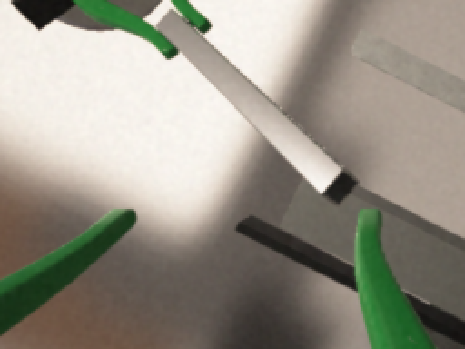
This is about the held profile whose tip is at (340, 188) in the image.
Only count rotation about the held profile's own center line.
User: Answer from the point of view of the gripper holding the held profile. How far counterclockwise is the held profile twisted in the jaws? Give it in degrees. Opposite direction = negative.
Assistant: -12
